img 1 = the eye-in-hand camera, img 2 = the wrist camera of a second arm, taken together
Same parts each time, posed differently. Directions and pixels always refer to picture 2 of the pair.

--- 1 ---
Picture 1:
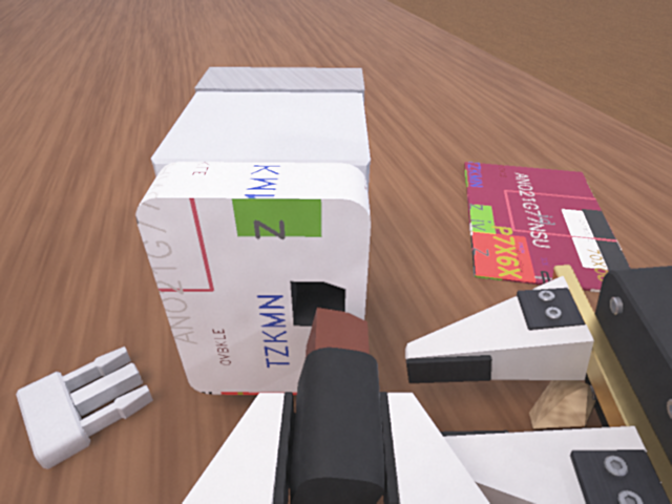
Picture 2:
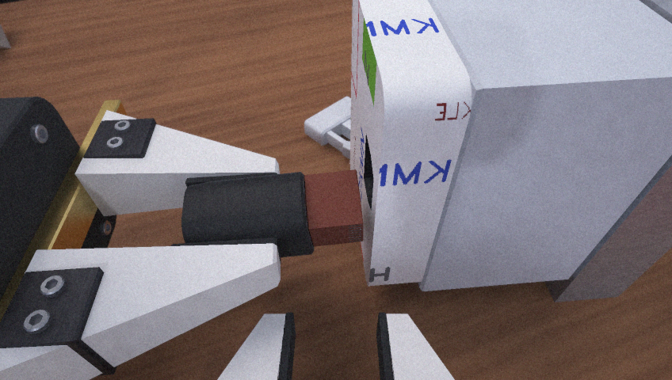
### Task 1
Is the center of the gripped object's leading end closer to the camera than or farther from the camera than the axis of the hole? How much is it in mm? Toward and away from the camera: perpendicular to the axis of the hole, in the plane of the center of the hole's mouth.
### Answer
farther, 2 mm
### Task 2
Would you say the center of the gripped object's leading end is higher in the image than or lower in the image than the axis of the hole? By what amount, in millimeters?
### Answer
lower, 9 mm
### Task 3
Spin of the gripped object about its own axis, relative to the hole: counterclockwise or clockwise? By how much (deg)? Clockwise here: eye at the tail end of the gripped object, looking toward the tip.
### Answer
clockwise, 12°
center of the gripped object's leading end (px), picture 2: (359, 208)
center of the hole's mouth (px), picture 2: (368, 175)

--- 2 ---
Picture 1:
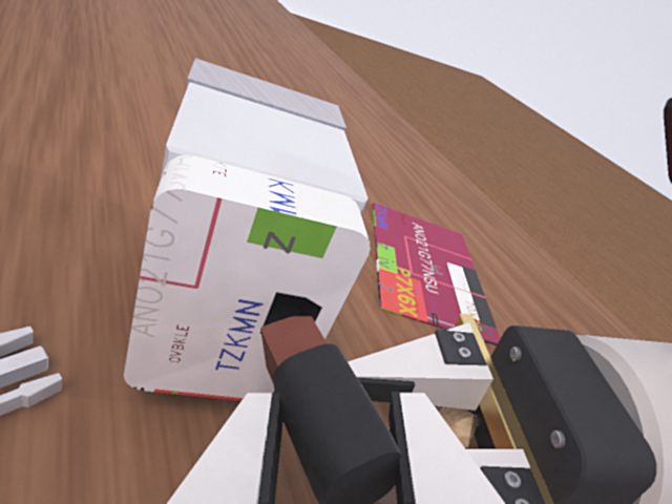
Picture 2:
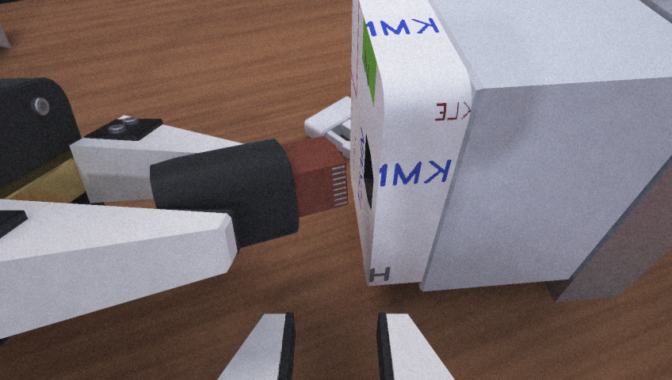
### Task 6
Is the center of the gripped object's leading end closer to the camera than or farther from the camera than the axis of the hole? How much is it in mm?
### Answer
farther, 1 mm
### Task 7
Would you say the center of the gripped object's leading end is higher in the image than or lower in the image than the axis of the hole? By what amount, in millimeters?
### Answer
higher, 1 mm
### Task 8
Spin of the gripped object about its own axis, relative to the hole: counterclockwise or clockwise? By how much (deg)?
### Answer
counterclockwise, 21°
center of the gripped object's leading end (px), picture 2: (336, 173)
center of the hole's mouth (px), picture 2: (368, 175)
